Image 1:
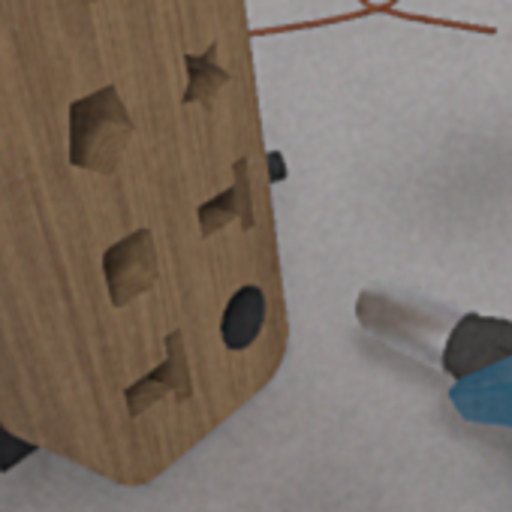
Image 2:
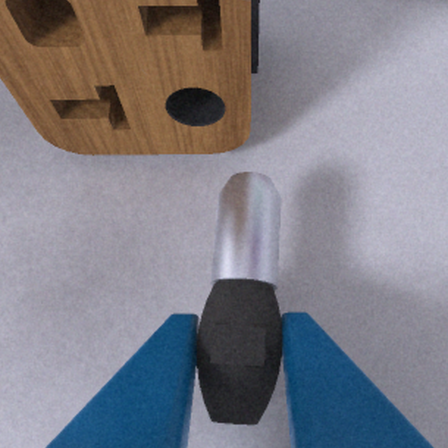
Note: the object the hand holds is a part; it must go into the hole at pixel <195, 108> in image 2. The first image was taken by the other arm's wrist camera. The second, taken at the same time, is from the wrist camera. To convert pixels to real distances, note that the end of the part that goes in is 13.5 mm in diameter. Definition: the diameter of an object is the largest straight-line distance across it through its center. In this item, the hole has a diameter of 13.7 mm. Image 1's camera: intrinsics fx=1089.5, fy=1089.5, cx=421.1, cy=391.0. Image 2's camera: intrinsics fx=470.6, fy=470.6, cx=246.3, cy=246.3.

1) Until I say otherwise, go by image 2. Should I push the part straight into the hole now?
Not yet. Swing the part's tail end 4 degrees right and 5 degrees closer to the camera, pivoting on its tip. Move the part 12.8 mm left and 5.1 mm farther from the camera. Then guide it straight in.
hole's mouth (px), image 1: [243, 318]
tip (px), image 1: [369, 299]
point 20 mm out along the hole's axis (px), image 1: [321, 345]
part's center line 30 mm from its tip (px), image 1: [491, 357]
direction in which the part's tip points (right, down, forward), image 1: [-0.80, -0.41, 0.44]
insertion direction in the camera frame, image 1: [-0.84, -0.30, 0.45]
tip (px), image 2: [250, 181]
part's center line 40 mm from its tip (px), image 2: [237, 373]
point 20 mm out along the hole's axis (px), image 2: [192, 180]
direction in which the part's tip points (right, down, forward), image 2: [0.07, -0.95, 0.30]
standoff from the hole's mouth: 23.1 mm
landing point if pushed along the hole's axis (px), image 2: [249, 95]
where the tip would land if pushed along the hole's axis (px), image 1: [280, 271]

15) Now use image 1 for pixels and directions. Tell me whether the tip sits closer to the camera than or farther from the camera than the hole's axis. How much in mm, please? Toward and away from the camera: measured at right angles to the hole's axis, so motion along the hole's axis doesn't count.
farther, 7.2 mm

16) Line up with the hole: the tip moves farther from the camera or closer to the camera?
closer
